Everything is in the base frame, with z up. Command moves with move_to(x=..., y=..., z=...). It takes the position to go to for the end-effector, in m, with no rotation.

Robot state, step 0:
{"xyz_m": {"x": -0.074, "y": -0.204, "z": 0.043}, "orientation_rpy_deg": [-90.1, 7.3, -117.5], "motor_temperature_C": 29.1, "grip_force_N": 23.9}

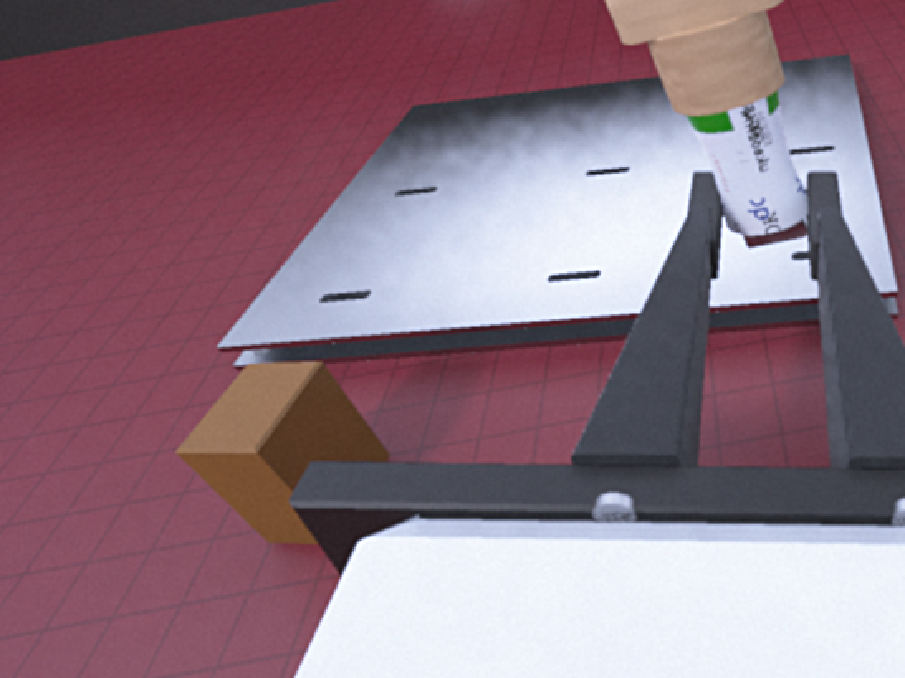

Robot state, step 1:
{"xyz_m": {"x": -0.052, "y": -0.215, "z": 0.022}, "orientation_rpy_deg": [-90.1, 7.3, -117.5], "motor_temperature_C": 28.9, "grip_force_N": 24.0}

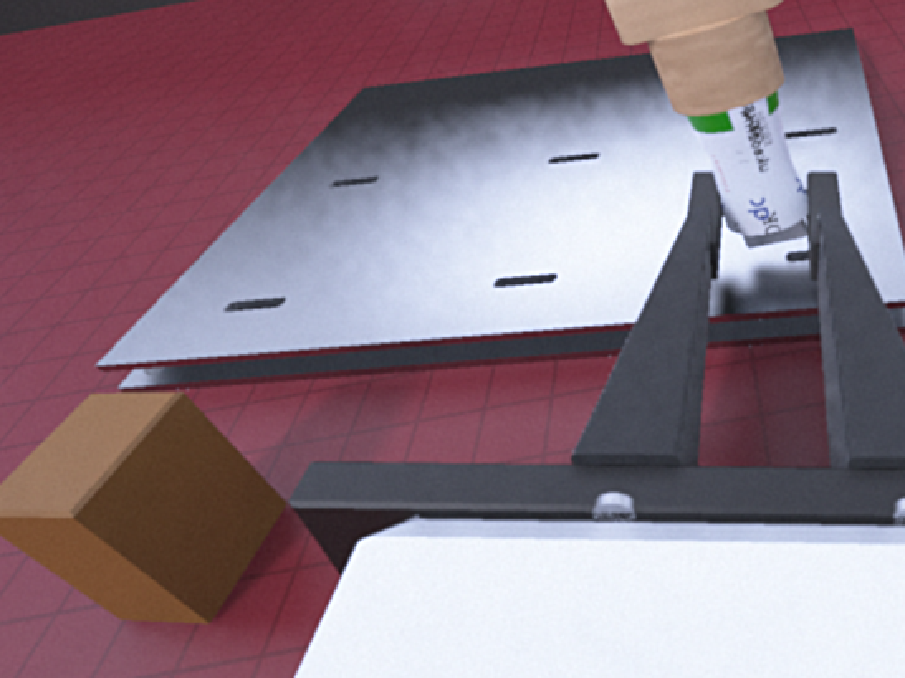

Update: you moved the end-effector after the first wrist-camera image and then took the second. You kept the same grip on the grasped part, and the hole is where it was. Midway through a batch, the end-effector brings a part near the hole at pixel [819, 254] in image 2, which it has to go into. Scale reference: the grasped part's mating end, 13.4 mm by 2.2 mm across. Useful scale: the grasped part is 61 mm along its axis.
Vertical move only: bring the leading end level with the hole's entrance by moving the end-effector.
move_to(x=-0.052, y=-0.215, z=0.018)
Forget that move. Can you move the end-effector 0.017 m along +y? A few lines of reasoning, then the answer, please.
Now at {"x": -0.052, "y": -0.215, "z": 0.022}
Move by {"x": 0.000, "y": 0.017, "z": 0.000}
x: -0.052 + 0.000 = -0.052
y: -0.215 + 0.017 = -0.198
z: 0.022 + 0.000 = 0.022
=> move_to(x=-0.052, y=-0.198, z=0.022)
